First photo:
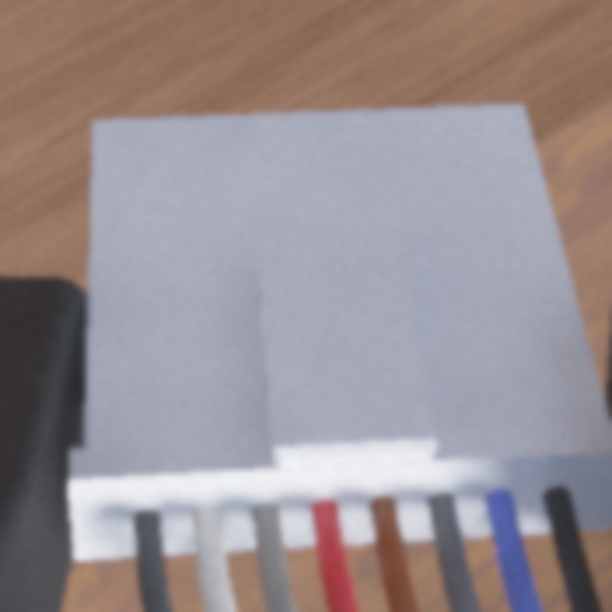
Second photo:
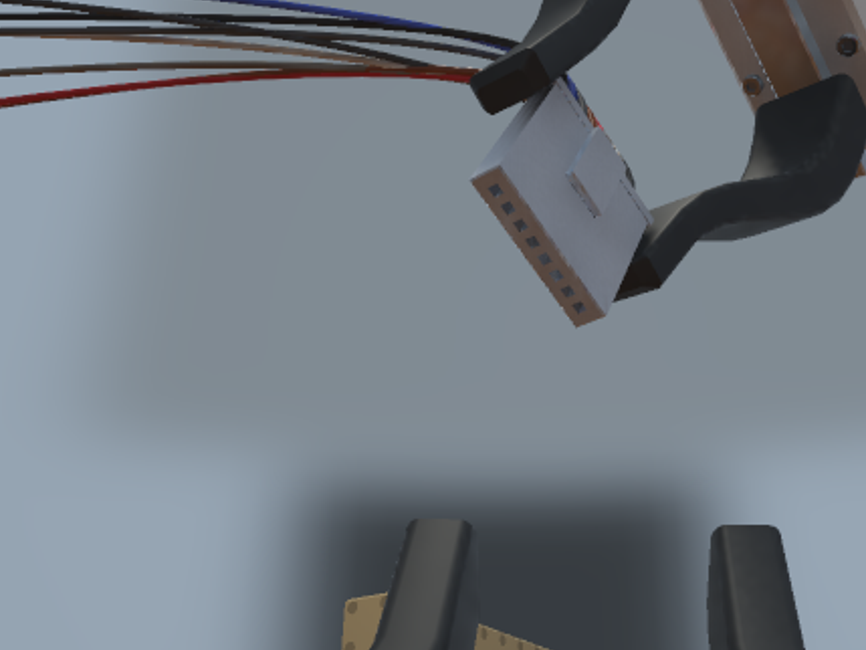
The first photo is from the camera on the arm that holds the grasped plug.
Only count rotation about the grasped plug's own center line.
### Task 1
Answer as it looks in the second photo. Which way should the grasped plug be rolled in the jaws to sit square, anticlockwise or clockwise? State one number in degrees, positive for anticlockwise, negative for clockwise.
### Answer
-2
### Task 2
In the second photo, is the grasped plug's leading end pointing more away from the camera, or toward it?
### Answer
toward
